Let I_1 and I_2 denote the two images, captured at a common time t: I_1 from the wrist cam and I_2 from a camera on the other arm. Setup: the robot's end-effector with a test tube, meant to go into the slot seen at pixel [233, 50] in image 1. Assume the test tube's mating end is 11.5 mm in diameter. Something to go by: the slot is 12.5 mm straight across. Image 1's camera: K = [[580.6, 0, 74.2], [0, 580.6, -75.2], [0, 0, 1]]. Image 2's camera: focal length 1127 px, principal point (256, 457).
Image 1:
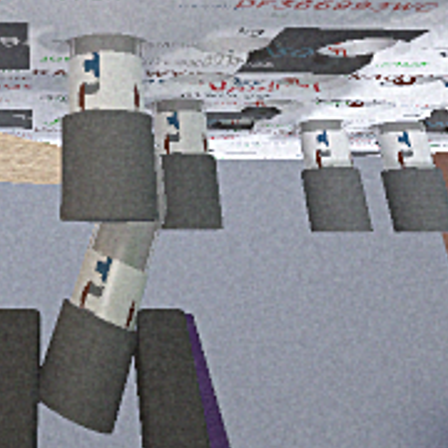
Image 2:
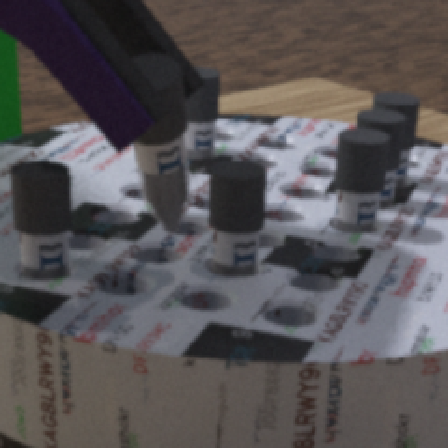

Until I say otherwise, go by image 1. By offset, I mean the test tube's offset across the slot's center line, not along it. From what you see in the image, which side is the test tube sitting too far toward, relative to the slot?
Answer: The left
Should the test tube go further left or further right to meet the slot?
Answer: right
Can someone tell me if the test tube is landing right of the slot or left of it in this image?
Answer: It's landing left of it.
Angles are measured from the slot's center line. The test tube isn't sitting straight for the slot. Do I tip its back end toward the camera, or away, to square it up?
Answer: Away
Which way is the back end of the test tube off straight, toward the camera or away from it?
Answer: Toward the camera, by 5°.
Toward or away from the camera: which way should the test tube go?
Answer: Toward the camera
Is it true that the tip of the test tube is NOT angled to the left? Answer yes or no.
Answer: yes
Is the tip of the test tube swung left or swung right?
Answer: It's swung right.
